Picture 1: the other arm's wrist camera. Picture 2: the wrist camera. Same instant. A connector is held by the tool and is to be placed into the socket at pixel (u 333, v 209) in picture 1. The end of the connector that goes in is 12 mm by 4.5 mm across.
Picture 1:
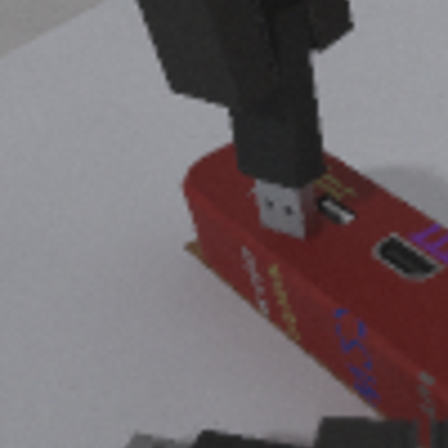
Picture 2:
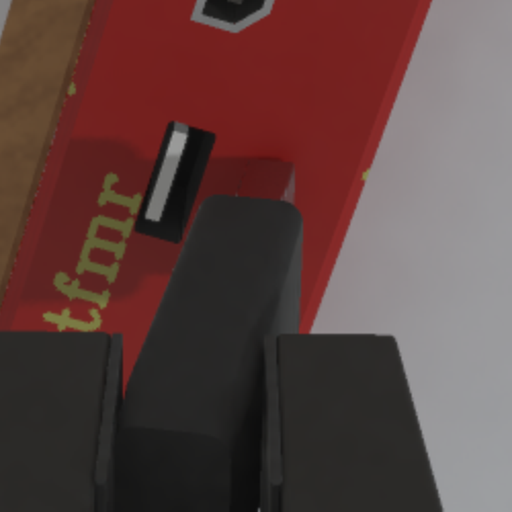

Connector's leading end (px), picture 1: (291, 228)
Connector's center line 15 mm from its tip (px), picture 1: (280, 159)
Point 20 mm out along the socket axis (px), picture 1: (311, 123)
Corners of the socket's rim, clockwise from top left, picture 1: (306, 203), (326, 192), (359, 215), (339, 226)
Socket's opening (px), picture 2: (174, 183)
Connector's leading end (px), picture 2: (270, 216)
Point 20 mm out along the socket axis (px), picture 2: (160, 289)
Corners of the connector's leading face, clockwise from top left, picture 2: (248, 157), (295, 161), (291, 273), (245, 269)
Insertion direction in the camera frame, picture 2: [-0.01, -0.30, 0.95]
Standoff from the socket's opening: 0.5 mm
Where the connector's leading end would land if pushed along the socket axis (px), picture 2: (270, 213)
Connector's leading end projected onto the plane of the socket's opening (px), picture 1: (291, 230)

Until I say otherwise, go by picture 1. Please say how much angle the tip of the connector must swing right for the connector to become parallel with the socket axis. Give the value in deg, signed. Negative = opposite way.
6

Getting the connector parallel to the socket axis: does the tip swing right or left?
Right

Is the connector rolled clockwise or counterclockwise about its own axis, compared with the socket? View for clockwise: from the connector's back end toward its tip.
Counterclockwise

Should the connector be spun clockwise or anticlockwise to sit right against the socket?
clockwise

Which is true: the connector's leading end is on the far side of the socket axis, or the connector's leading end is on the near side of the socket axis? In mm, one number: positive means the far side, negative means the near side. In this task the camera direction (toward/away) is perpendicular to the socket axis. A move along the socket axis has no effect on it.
-3.7

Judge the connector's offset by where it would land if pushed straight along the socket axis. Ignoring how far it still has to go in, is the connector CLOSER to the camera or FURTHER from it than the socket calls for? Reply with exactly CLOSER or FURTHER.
CLOSER

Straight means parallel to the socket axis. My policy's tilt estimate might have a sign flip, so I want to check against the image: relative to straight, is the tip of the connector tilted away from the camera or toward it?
The tip is tilted toward the camera.

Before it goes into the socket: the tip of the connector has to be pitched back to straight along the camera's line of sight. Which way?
Away from the lens

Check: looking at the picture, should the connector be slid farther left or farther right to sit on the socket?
Farther right

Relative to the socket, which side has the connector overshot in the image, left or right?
Left

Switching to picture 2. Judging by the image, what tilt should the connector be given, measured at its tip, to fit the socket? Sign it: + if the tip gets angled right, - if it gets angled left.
-8°

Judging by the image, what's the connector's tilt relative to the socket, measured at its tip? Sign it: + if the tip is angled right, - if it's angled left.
8°

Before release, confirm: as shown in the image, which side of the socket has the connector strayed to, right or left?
Right

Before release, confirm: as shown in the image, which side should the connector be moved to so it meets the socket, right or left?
Left
